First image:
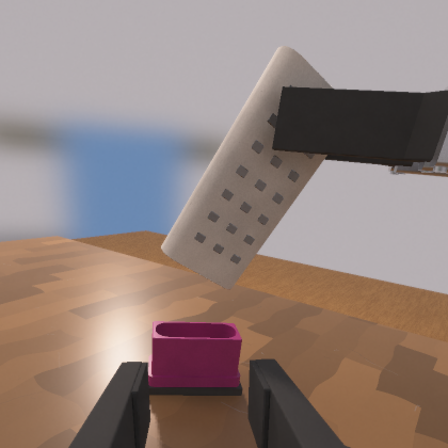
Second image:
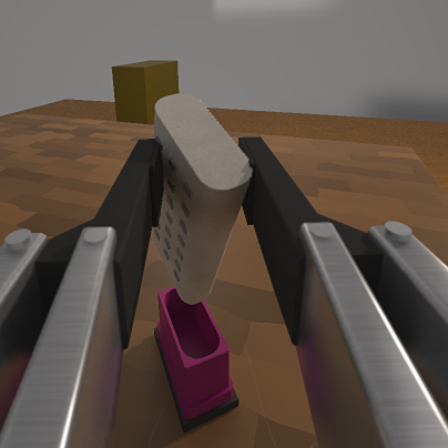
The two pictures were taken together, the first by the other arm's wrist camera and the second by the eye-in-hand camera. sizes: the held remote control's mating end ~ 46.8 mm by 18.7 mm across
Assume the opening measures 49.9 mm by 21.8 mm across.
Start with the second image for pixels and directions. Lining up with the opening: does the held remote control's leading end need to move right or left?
right
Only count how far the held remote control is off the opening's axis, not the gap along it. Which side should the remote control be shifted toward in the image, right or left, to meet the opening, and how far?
Right, 4 mm
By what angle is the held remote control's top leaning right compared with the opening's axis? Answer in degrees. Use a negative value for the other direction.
5.0
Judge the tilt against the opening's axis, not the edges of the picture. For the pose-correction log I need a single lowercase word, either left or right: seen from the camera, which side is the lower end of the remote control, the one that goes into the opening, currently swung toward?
left
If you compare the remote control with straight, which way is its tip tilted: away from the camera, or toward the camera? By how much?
Away from the camera, 28.3 degrees
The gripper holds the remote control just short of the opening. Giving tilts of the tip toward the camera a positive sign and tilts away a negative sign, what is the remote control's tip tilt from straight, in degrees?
-28.3°
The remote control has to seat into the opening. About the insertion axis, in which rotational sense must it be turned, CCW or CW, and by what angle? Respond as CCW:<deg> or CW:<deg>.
CW:8.0
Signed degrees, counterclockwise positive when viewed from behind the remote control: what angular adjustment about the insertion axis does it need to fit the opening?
-8.0
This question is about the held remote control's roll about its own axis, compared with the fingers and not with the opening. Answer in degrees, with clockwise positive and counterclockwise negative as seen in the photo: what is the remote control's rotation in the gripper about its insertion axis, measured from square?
-27.5°
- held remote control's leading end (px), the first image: [197, 268]
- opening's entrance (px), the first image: [196, 330]
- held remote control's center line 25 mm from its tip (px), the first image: [222, 229]
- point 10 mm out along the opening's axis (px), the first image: [197, 315]
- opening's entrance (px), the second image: [189, 317]
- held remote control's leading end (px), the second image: [181, 260]
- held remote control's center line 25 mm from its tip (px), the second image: [184, 239]
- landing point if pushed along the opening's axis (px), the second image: [183, 316]
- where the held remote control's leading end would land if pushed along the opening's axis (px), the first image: [192, 331]
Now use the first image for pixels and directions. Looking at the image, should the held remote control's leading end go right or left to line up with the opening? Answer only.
right
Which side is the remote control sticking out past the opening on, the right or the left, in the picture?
left
